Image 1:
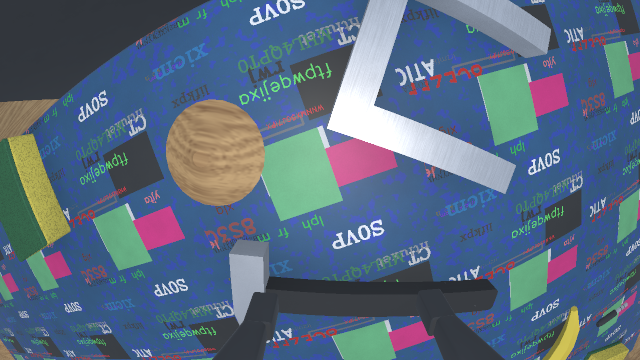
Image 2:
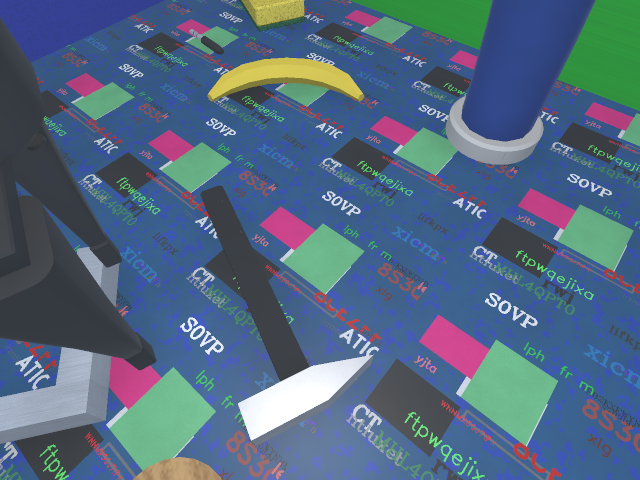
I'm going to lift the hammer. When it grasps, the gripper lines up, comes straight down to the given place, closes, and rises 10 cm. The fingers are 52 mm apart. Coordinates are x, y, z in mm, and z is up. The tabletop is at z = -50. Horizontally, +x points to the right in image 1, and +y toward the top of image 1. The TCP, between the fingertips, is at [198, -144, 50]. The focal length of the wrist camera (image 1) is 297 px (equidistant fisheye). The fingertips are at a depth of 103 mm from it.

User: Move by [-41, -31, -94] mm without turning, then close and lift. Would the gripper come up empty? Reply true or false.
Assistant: true

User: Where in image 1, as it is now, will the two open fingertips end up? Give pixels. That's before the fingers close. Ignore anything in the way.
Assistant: [241, 255] and [314, 257]

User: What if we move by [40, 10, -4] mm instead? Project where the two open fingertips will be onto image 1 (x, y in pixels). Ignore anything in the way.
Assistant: [385, 274] and [502, 264]

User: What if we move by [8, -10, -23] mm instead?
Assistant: [303, 290] and [415, 287]

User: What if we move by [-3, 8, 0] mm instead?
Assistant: [268, 284] and [411, 282]

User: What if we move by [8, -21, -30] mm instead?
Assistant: [304, 300] and [408, 297]

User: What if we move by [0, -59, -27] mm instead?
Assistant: [292, 355] and [386, 353]

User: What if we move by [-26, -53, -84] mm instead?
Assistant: [262, 290] and [336, 292]

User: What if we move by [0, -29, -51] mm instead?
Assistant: [293, 289] and [384, 288]

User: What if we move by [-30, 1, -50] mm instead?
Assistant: [235, 240] and [333, 242]
